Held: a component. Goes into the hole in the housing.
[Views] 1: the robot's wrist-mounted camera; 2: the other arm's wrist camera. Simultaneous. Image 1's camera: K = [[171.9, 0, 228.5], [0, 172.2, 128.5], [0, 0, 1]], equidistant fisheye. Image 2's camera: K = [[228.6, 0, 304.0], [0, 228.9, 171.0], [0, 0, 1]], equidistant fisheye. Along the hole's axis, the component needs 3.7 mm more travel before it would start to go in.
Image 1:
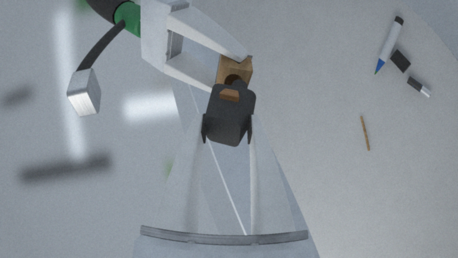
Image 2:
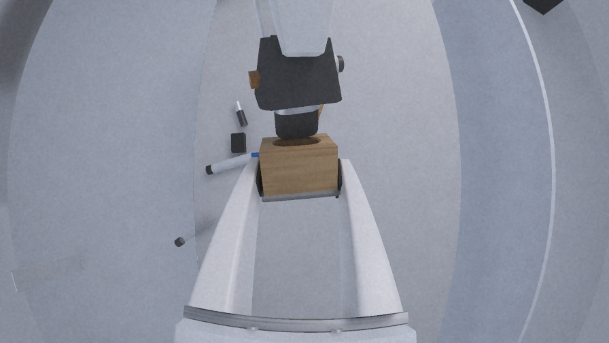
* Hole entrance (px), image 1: (232, 85)
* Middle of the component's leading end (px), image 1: (239, 89)
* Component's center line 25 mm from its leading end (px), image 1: (232, 106)
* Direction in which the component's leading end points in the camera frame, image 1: [0.29, -0.75, 0.60]
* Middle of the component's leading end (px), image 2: (297, 132)
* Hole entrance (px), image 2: (296, 141)
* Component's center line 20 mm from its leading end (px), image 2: (295, 101)
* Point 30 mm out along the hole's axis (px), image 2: (293, 89)
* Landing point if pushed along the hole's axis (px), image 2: (297, 138)
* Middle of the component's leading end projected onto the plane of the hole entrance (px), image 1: (239, 87)
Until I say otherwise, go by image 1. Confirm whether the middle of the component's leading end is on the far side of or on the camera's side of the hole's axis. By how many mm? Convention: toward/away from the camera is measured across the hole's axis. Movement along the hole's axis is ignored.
2.9 mm to the far side
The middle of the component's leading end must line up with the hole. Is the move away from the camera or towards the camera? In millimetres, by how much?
2.9 mm towards
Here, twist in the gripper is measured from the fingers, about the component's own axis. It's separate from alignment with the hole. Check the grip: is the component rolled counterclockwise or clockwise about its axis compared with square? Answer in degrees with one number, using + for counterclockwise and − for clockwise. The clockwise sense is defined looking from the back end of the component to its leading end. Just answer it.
-0.4
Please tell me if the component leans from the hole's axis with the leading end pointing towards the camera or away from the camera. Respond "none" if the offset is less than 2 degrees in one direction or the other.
Away
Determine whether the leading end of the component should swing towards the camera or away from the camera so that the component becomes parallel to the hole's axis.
Towards
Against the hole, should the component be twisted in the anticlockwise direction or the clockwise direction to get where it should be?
clockwise
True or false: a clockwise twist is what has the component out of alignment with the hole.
False
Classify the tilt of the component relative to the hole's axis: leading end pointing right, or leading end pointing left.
Right
